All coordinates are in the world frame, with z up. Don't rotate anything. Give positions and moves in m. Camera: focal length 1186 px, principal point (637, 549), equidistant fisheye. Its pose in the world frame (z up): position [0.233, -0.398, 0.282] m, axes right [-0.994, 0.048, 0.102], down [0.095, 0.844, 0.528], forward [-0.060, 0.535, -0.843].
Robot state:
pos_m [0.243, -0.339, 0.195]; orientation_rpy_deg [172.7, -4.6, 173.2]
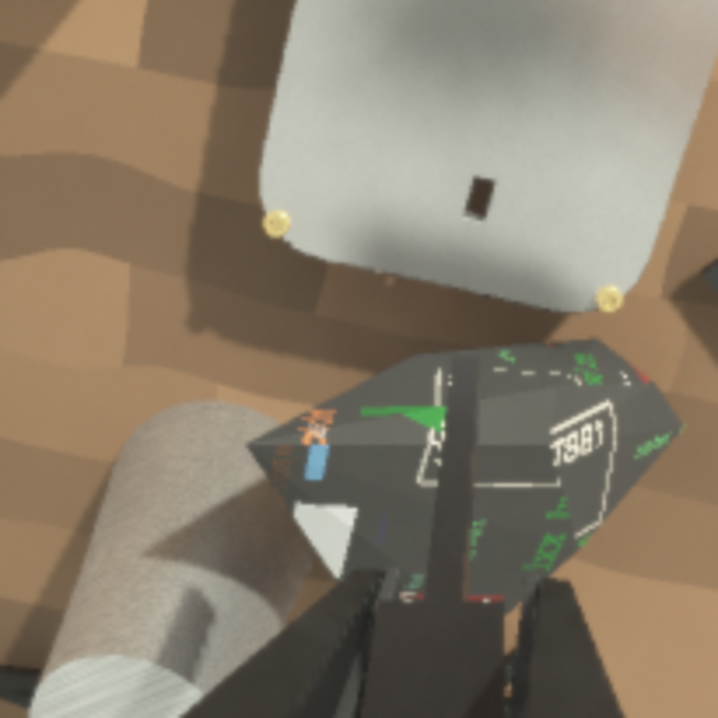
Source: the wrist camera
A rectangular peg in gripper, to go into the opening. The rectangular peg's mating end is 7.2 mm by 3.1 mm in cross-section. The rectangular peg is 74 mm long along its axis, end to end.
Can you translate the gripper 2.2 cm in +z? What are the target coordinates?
[0.243, -0.339, 0.217]
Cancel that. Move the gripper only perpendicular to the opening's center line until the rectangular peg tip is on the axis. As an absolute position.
[0.243, -0.338, 0.195]
